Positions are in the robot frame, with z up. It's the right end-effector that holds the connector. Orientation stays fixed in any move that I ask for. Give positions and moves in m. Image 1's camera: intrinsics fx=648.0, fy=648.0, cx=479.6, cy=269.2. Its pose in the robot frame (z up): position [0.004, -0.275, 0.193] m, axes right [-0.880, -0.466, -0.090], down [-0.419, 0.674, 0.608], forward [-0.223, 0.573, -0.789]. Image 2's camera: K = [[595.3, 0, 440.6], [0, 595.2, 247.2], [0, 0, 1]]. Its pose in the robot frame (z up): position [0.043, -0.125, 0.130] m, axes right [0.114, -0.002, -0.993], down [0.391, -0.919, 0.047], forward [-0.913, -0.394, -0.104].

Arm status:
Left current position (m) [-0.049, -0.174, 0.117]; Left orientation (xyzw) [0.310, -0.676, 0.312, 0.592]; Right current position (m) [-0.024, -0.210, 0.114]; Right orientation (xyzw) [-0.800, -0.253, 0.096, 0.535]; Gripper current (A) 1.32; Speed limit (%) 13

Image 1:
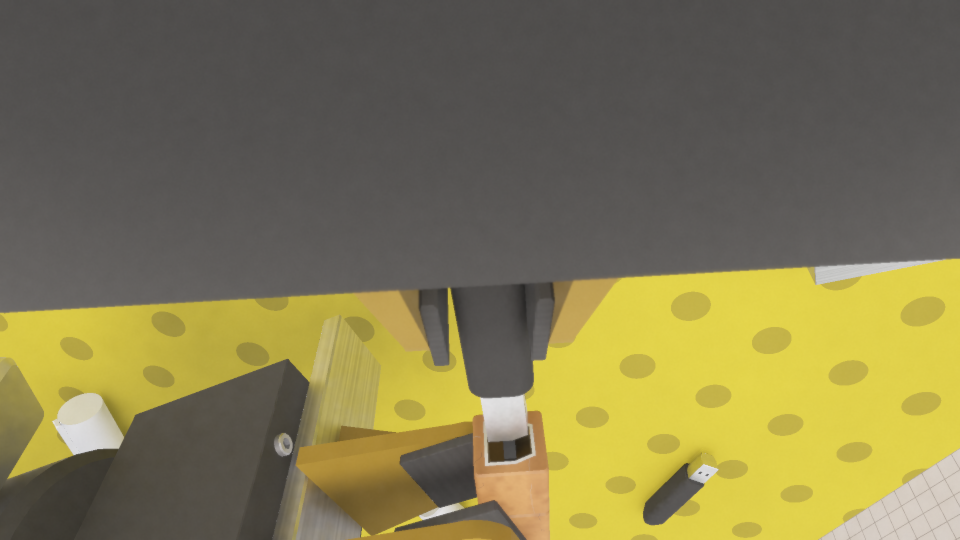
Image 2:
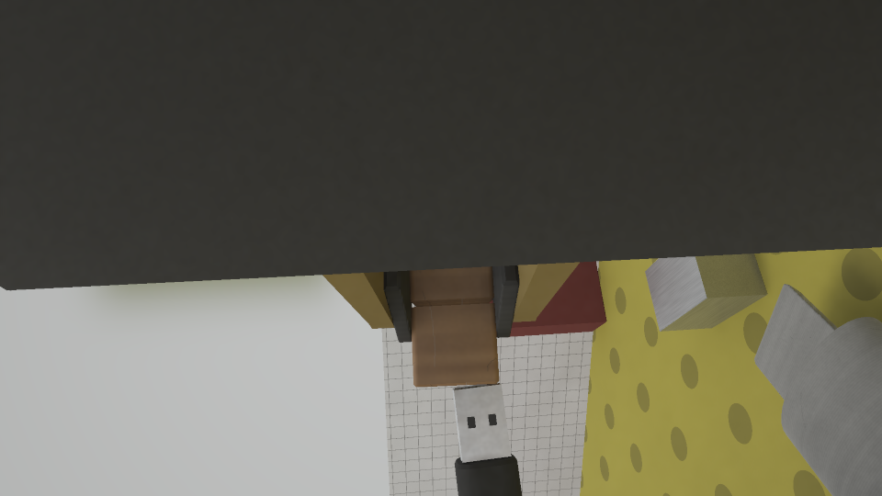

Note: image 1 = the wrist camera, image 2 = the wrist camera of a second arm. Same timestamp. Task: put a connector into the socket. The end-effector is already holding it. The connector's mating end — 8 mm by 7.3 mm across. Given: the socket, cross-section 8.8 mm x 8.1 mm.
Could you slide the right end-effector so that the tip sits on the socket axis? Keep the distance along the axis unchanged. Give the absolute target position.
[-0.024, -0.210, 0.117]
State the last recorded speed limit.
13%
